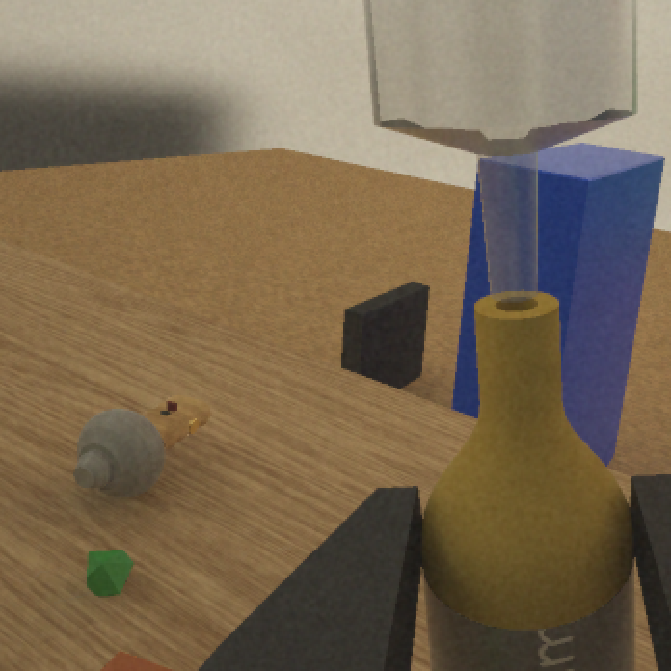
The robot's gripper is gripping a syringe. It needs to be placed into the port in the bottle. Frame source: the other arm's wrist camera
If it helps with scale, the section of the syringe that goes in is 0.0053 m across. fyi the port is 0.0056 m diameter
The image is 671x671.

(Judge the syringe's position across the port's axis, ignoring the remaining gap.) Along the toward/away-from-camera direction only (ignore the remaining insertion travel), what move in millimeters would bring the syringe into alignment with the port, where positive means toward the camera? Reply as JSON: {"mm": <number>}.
{"mm": -25.0}
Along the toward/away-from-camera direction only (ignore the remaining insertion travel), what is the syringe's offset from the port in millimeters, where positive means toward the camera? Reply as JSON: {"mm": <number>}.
{"mm": 25.0}
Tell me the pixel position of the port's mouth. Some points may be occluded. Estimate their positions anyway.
[516, 304]
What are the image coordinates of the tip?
[514, 294]
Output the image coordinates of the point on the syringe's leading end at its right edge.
[537, 293]
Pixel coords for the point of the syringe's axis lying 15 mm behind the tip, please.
[506, 126]
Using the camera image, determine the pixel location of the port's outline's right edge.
[538, 303]
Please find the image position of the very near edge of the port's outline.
[516, 311]
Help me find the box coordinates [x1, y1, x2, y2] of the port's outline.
[494, 297, 538, 311]
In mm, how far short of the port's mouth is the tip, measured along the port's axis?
9.6 mm
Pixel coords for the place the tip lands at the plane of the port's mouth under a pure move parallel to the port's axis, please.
[518, 393]
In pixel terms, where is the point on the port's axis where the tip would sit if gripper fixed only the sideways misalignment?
[513, 231]
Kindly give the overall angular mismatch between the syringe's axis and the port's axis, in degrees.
0
